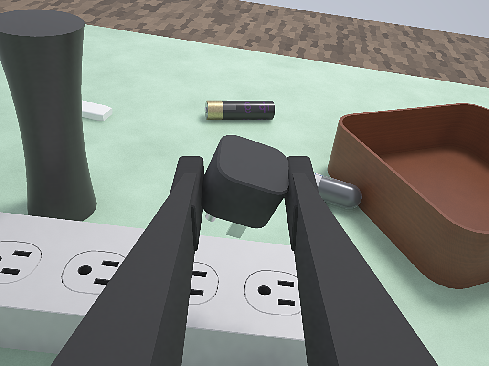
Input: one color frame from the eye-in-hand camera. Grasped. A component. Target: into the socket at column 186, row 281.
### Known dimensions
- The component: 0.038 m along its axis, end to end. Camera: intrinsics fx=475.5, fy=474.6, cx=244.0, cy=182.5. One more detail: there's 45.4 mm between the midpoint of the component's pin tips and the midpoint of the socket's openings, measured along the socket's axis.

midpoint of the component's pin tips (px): [222, 221]
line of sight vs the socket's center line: 43.6 deg
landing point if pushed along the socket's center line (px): [215, 292]
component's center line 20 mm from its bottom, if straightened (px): [226, 184]
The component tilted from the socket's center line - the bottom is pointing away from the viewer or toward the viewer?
away
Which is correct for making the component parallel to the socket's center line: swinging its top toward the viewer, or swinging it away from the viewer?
away
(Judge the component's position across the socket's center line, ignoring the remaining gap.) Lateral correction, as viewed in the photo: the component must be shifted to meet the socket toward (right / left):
Left
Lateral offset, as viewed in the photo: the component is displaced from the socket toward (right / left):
Right
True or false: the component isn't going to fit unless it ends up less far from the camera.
False
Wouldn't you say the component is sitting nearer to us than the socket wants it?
Yes
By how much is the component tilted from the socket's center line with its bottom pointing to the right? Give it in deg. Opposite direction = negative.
-15.0
